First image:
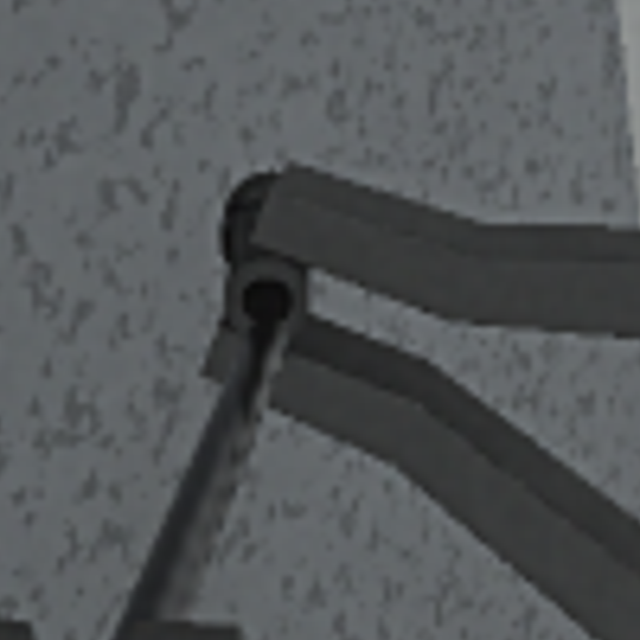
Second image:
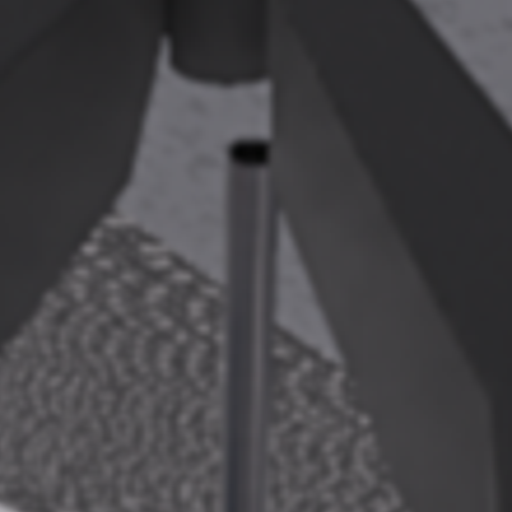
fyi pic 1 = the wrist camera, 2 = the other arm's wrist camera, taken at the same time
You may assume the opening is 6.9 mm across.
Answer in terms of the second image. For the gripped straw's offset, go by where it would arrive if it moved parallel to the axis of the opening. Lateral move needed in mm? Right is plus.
-2.3 mm

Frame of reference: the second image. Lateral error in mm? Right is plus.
2.3 mm

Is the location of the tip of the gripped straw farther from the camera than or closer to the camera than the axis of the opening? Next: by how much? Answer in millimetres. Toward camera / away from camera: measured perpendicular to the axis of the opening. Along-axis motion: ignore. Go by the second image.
Closer, 1.1 mm

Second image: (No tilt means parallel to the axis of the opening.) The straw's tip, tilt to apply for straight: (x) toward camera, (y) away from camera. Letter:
y

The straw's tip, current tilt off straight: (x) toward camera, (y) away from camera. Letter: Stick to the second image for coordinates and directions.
x

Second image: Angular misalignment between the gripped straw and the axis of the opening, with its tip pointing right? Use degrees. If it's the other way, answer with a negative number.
2
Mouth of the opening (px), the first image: (267, 301)
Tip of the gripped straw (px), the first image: (265, 342)
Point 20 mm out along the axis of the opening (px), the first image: (264, 346)
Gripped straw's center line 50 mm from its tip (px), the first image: (224, 445)
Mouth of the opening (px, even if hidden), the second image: (227, 60)
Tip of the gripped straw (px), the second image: (253, 152)
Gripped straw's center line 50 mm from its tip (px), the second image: (245, 490)
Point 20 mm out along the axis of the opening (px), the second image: (231, 231)
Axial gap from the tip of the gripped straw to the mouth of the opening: 9.9 mm
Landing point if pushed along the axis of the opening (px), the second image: (252, 65)
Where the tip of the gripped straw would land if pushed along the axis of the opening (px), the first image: (266, 320)
